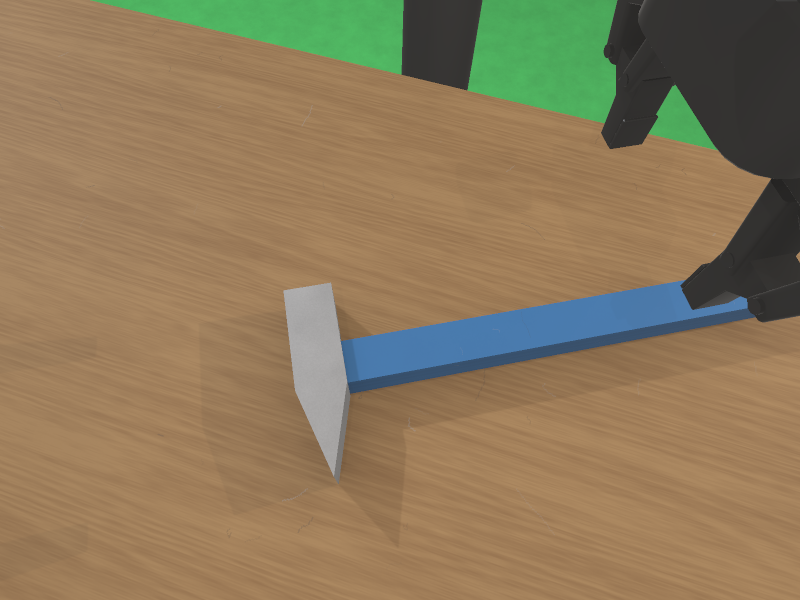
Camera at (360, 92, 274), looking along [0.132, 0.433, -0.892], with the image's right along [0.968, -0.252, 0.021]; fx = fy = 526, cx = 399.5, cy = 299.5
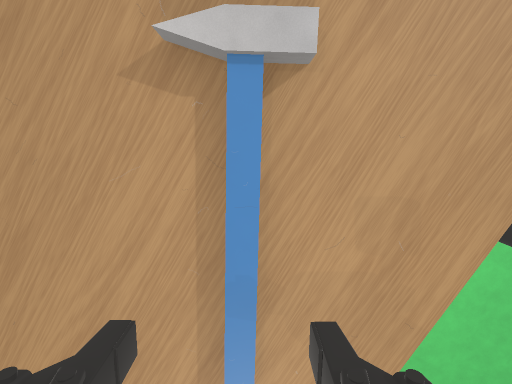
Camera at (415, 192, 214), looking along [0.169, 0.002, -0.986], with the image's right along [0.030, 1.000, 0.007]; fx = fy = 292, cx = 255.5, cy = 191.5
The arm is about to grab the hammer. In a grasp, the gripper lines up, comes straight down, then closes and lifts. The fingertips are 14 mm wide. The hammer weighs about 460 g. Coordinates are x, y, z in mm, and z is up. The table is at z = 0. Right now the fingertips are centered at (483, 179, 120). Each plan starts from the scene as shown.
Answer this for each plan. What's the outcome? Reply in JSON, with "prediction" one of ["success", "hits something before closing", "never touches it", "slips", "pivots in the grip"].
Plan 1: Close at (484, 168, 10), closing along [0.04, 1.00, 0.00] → {"prediction": "pivots in the grip"}
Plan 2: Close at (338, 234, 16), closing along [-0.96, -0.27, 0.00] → {"prediction": "slips"}
